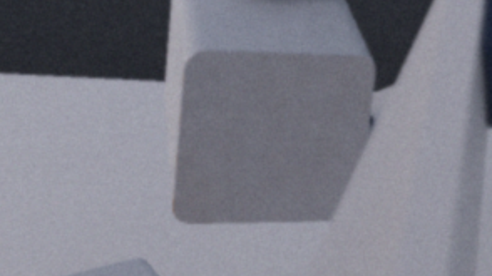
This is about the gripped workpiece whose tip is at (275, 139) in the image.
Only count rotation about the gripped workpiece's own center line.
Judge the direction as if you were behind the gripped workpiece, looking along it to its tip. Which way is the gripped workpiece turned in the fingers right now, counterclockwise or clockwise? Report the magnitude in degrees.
6° counterclockwise

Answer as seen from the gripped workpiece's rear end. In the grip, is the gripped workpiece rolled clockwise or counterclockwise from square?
Counterclockwise

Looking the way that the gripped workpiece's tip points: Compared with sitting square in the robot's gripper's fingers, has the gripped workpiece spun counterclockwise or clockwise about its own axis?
Counterclockwise
